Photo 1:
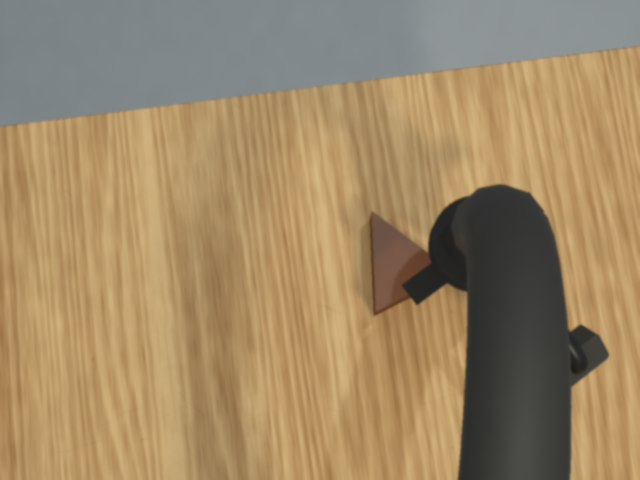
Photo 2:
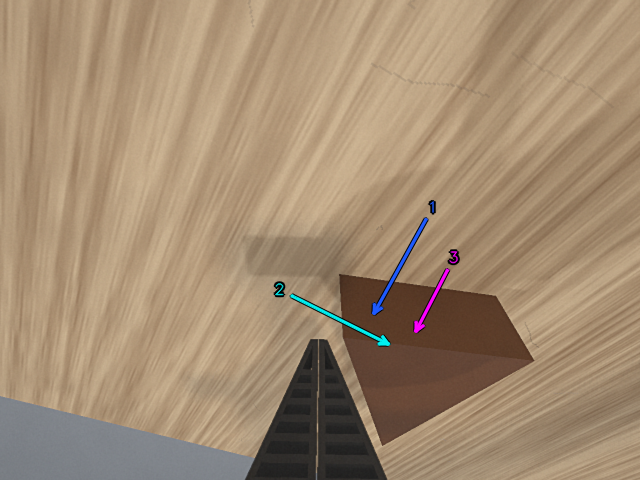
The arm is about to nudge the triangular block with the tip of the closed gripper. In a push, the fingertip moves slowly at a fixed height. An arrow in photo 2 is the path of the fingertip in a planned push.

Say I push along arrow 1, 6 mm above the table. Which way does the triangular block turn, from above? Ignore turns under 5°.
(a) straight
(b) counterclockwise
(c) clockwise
b
